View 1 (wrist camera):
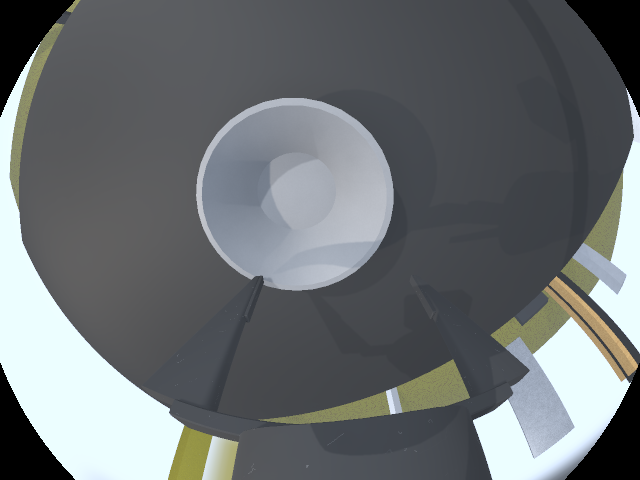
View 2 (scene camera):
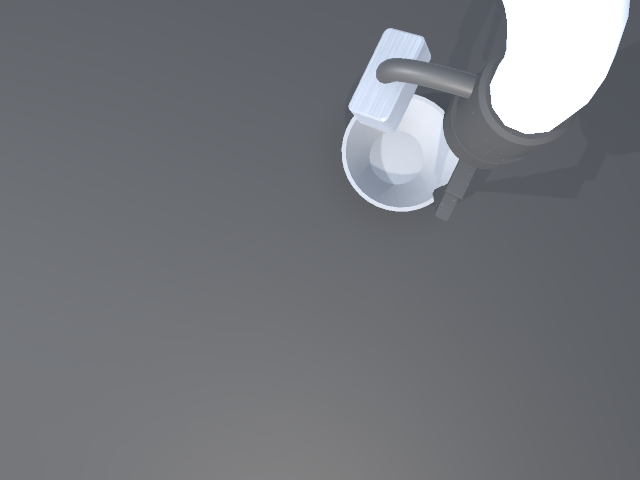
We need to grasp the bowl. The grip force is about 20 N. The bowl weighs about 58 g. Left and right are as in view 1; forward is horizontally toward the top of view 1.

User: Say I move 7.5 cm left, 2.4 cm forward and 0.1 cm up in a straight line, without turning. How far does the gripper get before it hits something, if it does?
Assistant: All the way
